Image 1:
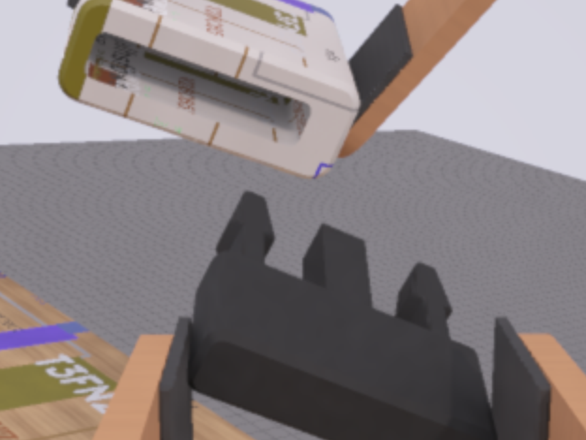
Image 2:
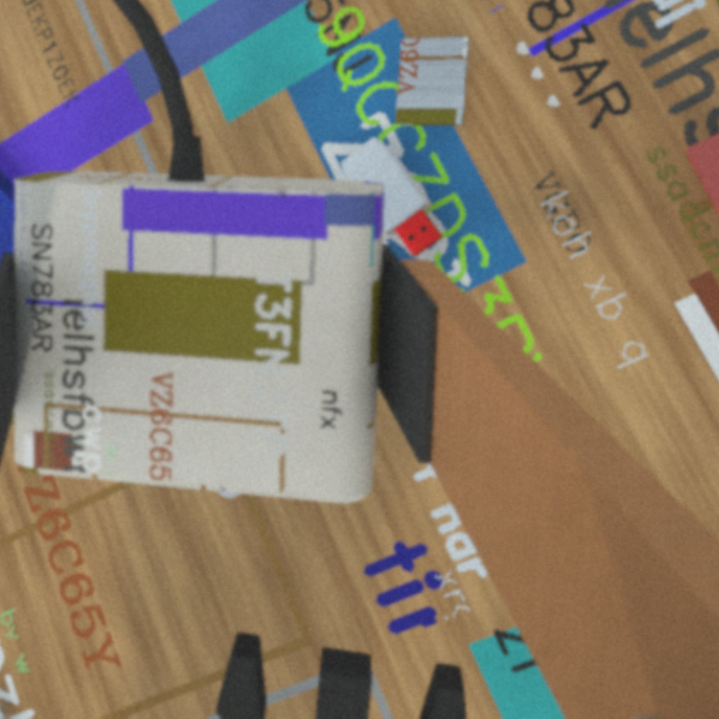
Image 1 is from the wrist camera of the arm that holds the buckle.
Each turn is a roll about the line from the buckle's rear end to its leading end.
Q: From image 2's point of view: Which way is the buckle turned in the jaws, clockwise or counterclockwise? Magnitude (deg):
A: 25 deg counterclockwise

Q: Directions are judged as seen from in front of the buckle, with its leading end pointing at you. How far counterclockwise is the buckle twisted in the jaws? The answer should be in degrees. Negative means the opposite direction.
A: 25

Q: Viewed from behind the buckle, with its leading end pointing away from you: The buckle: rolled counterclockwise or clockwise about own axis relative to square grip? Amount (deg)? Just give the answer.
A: 25 deg clockwise
